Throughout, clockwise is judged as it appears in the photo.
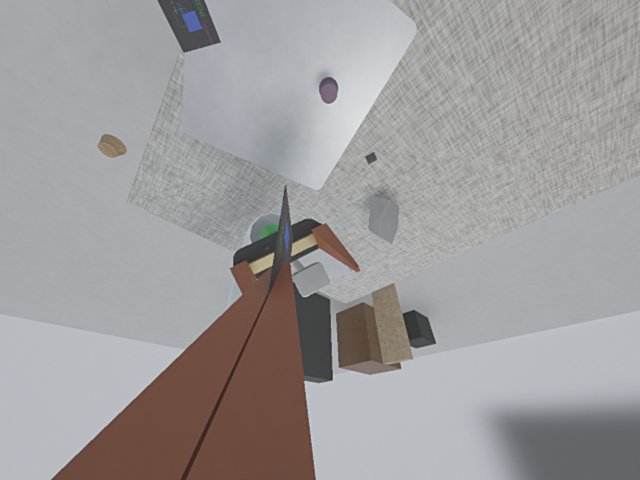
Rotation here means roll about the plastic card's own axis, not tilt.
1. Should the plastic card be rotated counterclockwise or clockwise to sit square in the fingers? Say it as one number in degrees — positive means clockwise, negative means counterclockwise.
0
